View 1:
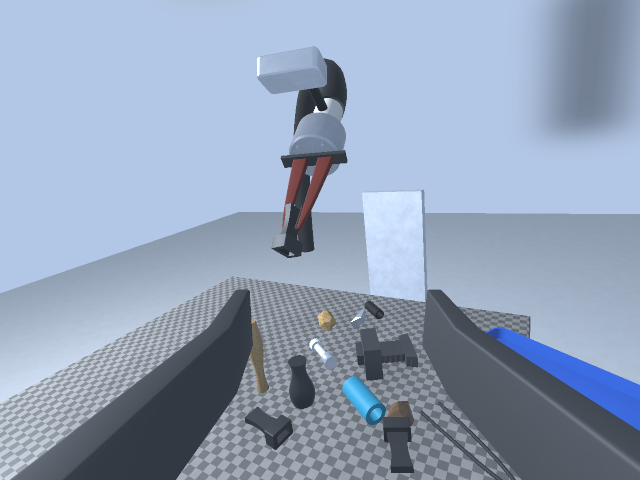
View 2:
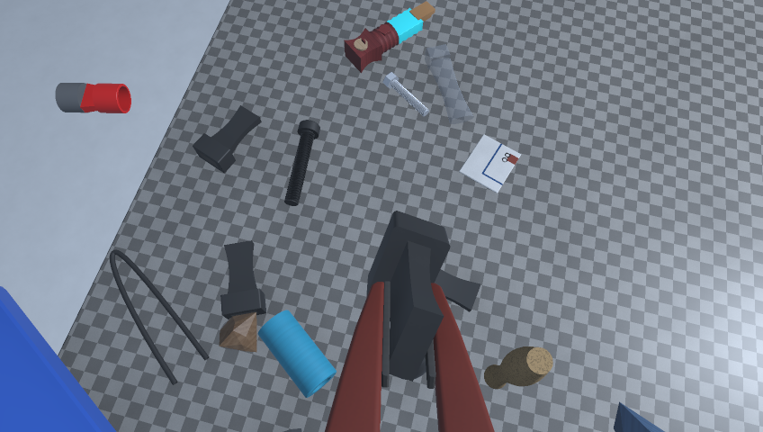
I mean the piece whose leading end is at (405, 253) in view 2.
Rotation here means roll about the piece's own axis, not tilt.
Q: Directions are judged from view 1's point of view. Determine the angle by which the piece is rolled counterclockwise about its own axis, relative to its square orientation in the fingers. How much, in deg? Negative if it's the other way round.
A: 19.1
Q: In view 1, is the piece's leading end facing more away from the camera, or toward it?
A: Toward
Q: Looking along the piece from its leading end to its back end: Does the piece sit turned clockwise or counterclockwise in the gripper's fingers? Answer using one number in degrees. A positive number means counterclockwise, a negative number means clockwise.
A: 19.1
